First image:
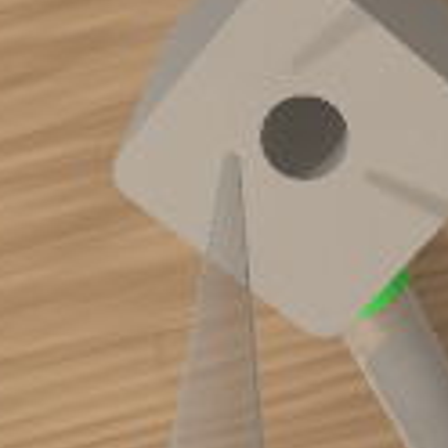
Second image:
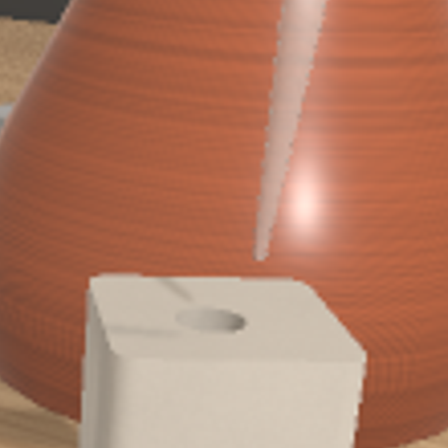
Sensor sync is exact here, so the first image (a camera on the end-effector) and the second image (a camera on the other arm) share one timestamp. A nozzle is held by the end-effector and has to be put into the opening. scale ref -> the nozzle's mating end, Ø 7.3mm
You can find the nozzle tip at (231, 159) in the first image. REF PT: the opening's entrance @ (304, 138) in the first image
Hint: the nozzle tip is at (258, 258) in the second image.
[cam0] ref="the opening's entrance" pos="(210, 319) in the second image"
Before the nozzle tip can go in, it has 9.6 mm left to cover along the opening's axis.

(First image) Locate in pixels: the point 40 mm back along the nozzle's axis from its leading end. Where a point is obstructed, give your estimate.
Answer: (219, 419)
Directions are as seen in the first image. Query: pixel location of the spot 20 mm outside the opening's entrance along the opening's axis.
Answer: (301, 207)
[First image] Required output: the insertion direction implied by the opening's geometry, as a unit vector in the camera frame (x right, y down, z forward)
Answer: [-0.02, -0.42, 0.91]
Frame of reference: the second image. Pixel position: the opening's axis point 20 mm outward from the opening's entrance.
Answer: (226, 157)
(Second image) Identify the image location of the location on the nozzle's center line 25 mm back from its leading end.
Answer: (298, 34)
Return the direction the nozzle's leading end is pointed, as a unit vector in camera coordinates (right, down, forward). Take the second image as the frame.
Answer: [-0.13, 0.96, 0.25]
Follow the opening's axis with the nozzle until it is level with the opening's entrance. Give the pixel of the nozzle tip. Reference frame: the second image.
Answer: (249, 337)
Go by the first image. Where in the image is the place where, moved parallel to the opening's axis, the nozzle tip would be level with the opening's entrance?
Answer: (237, 128)
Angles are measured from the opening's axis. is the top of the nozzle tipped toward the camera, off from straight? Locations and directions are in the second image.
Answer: no
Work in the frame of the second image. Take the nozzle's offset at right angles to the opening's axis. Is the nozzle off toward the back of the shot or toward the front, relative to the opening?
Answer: Toward the front
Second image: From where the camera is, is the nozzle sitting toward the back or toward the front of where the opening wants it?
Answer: front
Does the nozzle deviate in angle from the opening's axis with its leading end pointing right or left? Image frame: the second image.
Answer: left
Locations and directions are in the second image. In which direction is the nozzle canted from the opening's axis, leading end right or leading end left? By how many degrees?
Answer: left, 4 deg
